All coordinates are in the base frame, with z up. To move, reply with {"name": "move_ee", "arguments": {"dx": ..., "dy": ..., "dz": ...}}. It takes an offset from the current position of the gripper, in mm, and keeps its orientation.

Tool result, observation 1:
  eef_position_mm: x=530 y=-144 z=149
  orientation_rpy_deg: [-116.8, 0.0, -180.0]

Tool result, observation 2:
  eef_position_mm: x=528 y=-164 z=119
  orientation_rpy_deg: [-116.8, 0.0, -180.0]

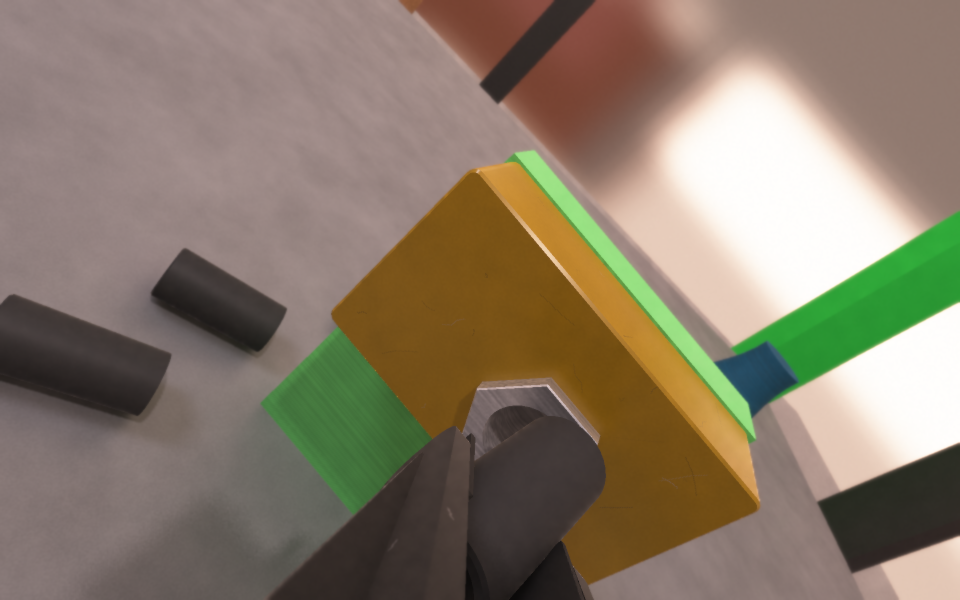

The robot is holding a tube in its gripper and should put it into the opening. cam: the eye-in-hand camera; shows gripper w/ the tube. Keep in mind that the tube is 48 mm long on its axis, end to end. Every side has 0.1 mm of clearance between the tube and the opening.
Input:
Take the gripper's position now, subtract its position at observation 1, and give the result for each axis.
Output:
x=-2 y=-20 z=-30
